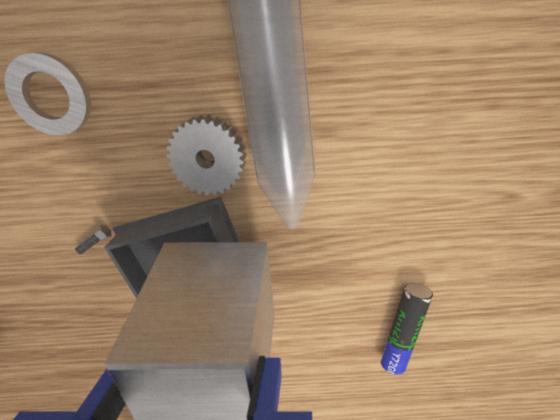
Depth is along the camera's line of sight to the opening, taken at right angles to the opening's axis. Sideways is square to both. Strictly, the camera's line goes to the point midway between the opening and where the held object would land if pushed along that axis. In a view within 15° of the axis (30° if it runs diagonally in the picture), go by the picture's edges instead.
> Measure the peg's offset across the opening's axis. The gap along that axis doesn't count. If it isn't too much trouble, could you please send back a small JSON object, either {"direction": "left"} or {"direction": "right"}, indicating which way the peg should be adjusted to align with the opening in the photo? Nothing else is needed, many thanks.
{"direction": "left"}

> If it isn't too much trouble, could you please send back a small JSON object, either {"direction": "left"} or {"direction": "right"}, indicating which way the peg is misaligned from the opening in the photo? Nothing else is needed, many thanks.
{"direction": "right"}

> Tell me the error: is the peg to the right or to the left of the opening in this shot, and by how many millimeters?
To the right, 16.4 millimeters

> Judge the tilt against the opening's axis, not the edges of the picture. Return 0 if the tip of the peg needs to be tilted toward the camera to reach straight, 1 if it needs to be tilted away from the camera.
1

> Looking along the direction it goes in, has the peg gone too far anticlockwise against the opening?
No

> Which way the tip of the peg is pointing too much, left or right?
It points too much to the left.

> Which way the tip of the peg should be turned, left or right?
It should be turned to the right.

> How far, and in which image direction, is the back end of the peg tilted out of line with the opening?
3° to the right

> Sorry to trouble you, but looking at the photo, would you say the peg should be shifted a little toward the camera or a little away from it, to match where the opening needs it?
away

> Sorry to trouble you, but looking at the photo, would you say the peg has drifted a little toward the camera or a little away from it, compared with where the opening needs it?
toward

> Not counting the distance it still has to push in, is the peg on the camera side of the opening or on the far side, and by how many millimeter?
On the camera side, 11.7 mm.
